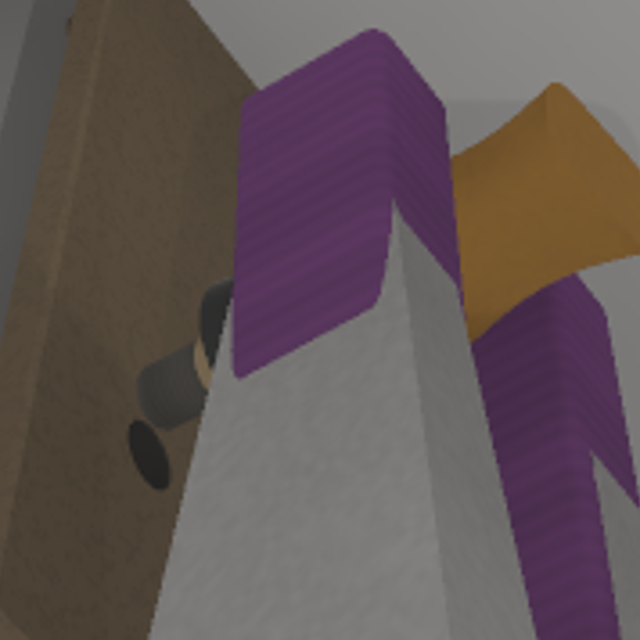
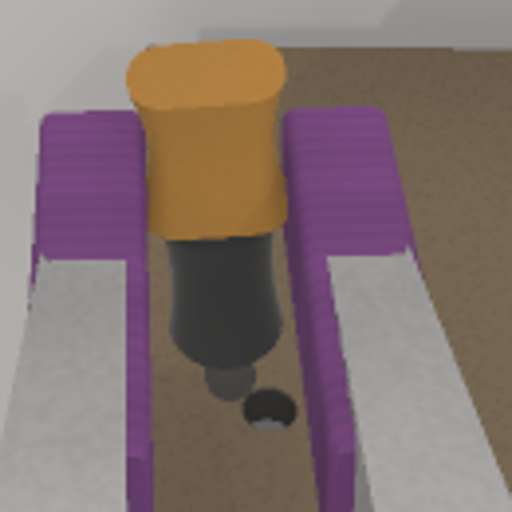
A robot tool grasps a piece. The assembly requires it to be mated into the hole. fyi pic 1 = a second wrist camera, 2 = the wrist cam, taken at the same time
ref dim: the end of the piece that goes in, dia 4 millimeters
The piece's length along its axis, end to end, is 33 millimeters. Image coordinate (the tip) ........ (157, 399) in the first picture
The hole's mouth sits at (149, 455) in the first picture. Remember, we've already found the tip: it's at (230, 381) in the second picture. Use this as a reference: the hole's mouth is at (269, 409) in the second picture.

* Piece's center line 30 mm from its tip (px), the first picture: (556, 191)
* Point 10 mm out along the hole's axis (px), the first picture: (283, 383)
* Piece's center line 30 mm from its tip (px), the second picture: (208, 107)
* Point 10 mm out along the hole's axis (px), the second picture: (272, 313)
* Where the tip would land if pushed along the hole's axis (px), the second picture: (230, 407)
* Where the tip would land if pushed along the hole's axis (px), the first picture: (119, 419)

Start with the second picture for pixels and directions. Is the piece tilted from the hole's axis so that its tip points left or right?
Right

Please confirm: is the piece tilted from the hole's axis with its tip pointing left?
No

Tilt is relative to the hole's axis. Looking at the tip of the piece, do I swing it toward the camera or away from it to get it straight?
Toward

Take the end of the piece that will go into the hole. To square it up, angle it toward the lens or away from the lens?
Toward the lens
